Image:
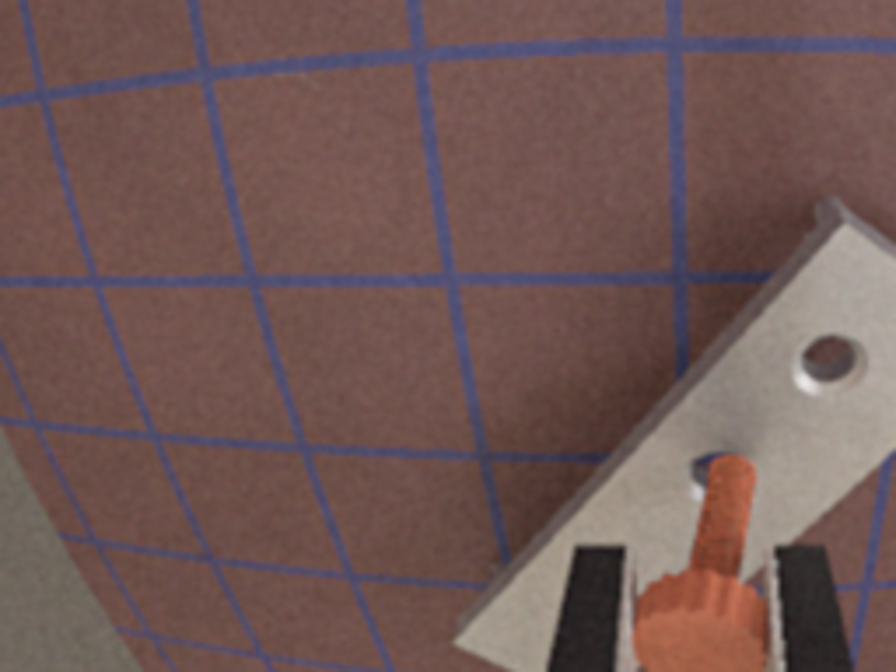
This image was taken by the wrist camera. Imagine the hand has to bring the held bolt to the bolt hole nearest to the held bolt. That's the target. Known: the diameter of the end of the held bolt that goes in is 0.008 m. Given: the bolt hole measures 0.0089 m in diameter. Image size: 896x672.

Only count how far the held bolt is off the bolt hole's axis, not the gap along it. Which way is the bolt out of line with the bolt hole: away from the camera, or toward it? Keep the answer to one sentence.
It is out of line toward the camera.
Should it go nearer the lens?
No
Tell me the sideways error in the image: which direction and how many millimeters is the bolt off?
Right, 2.9 mm
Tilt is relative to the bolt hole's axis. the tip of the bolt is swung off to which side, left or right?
right
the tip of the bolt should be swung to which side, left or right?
left
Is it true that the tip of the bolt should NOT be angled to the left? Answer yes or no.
no
